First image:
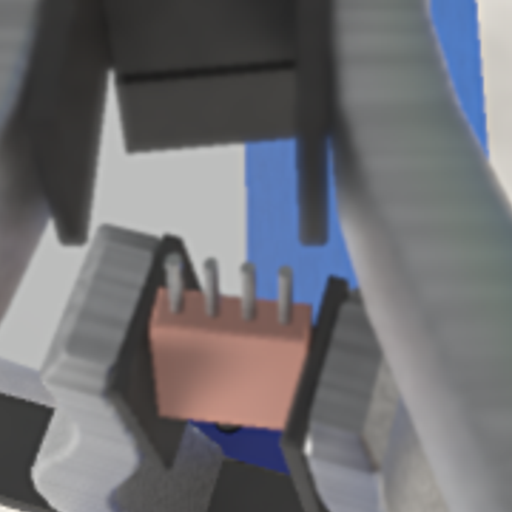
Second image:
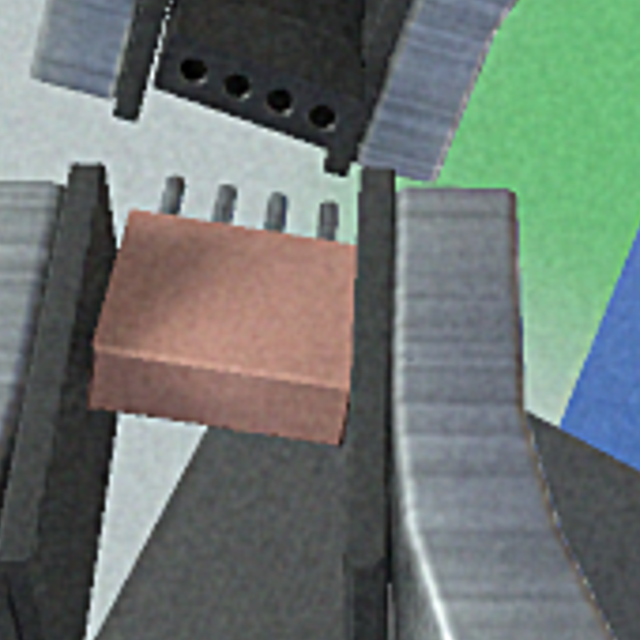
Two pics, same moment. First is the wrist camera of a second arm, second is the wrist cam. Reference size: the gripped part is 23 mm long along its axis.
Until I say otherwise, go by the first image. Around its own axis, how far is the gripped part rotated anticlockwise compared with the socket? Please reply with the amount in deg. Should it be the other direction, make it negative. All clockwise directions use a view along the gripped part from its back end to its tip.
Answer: 13
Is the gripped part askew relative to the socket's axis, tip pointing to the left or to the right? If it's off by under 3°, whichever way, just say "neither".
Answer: neither
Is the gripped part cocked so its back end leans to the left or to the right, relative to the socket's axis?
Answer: Left
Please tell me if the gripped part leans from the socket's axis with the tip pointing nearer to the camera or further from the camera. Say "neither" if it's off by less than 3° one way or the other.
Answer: neither
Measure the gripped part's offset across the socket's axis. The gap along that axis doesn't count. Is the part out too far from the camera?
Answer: No
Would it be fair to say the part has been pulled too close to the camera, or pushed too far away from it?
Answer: pulled
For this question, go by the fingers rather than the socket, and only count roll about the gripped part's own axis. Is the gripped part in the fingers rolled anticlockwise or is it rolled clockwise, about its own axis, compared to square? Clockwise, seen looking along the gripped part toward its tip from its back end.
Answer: Clockwise
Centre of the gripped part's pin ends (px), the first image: [229, 265]
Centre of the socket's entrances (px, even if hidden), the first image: [216, 123]
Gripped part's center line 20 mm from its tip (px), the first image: [235, 388]
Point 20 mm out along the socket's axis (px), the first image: [230, 265]
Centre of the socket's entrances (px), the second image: [258, 94]
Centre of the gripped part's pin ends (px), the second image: [252, 196]
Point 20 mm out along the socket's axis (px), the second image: [242, 234]
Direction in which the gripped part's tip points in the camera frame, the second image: [0.00, -0.47, 0.89]
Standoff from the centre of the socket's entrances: 18 mm
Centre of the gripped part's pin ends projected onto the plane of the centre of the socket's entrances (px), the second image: [265, 76]
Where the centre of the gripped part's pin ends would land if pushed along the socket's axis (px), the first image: [216, 138]
